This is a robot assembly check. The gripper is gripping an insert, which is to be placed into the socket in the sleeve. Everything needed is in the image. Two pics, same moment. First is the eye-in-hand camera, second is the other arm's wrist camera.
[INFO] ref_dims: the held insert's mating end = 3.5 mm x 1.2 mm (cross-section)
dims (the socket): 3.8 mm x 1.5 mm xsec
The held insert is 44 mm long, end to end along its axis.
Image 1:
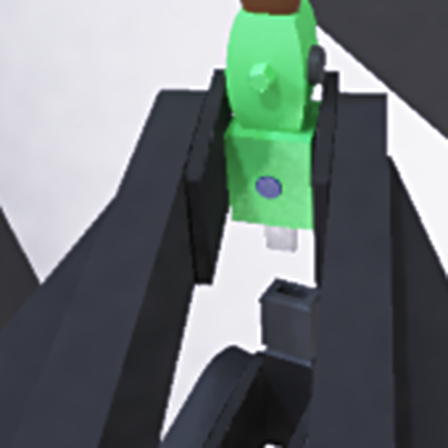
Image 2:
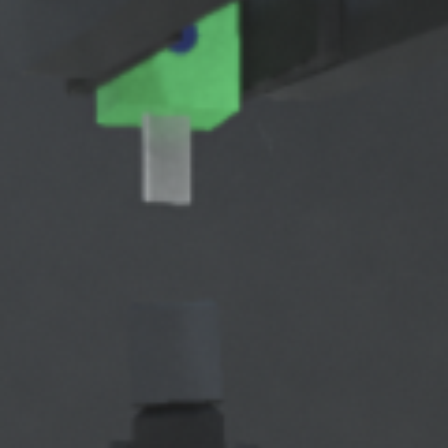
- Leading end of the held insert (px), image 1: (282, 247)
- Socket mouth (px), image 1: (292, 291)
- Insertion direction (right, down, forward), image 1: [0.01, 0.91, 0.42]
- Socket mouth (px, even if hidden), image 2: (171, 306)
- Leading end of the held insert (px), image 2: (166, 203)
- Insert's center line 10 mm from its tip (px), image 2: (165, 66)
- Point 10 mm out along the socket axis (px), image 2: (164, 173)
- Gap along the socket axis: 7.3 mm
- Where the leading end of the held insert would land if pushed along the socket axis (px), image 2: (171, 302)
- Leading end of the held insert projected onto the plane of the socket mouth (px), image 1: (284, 301)
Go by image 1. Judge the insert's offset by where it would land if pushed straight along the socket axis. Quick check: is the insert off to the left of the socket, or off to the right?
It's off to the left.
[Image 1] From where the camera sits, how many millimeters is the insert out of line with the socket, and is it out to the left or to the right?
0.9 mm, to the left
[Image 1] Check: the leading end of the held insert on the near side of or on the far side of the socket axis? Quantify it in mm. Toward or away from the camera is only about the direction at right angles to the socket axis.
Near side, 1.7 mm
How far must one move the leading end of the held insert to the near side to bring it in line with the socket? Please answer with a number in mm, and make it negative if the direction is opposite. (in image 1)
-1.7
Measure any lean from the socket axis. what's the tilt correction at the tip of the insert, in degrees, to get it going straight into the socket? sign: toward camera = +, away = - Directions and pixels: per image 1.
+6°
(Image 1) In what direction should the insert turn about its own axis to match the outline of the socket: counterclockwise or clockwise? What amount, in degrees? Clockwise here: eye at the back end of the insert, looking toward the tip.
Unclear from this view: probably between 39° clockwise and 6° clockwise. A closer look or another angle would help.
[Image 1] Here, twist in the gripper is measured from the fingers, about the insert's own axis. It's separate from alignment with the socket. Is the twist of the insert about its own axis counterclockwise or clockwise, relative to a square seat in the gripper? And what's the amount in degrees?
Hard to tell from this view: probably between 36° clockwise and 4° clockwise. A closer look or another angle would help.
